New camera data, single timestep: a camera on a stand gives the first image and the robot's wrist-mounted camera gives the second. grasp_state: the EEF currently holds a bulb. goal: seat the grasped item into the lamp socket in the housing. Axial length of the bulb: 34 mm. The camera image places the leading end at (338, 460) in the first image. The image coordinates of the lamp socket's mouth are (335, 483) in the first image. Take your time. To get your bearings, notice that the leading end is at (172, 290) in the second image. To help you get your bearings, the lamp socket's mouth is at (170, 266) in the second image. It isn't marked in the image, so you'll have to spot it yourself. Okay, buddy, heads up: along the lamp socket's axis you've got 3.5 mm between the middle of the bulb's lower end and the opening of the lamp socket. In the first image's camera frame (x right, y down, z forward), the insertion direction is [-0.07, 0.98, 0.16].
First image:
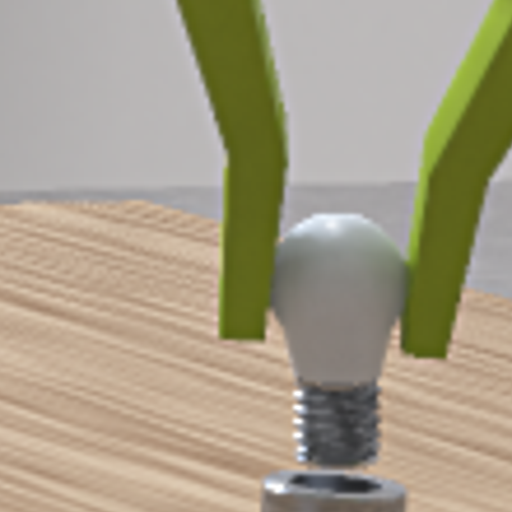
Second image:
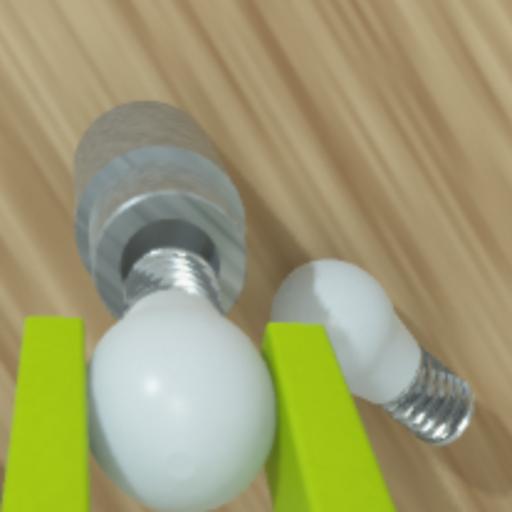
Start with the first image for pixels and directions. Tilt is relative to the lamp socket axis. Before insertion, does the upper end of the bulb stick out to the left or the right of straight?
left
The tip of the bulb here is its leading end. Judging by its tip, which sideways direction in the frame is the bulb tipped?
Right
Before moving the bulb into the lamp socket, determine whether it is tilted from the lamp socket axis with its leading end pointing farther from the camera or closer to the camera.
Farther
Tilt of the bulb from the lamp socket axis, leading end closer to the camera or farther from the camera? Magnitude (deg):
Farther, 2.4 degrees
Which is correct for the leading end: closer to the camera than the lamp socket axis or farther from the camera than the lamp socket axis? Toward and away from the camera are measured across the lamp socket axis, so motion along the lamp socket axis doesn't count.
Closer
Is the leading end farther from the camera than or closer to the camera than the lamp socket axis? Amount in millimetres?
Closer, 1.6 mm
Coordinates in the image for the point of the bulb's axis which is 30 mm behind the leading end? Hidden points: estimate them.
(337, 244)
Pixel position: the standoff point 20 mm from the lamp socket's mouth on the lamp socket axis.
(347, 339)
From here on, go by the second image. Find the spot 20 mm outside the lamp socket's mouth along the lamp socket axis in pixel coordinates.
(190, 343)
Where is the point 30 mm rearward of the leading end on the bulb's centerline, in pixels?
(178, 437)
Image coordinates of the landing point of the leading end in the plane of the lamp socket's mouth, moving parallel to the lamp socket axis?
(169, 278)
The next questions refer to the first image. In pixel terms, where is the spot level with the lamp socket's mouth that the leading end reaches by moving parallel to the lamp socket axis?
(336, 485)
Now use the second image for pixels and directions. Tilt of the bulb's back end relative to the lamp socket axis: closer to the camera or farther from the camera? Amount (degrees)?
Farther, 0.5 degrees
